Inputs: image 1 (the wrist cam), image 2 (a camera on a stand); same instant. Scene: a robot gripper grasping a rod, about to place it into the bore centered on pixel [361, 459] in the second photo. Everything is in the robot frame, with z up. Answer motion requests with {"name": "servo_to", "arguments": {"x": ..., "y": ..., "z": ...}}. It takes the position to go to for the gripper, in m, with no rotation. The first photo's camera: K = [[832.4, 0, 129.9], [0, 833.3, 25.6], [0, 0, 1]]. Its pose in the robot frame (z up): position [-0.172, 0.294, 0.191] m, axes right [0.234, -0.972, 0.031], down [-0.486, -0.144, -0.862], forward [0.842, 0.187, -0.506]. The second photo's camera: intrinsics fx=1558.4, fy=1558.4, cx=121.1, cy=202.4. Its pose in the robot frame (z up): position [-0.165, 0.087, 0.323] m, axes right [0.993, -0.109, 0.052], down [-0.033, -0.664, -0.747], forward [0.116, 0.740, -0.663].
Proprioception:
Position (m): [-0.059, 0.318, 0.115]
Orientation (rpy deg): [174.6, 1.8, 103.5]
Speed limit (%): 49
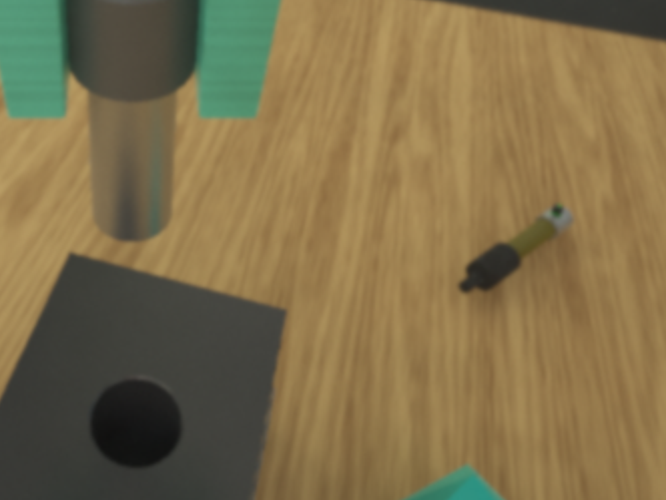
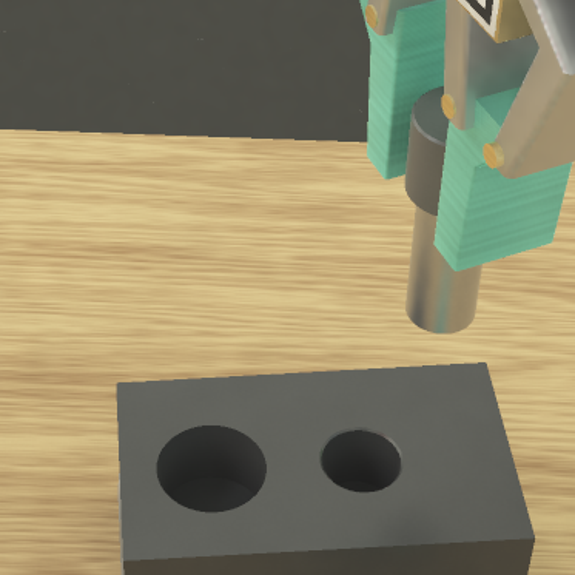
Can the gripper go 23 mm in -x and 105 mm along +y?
{"name": "servo_to", "arguments": {"x": -0.082, "y": 0.423, "z": 0.115}}
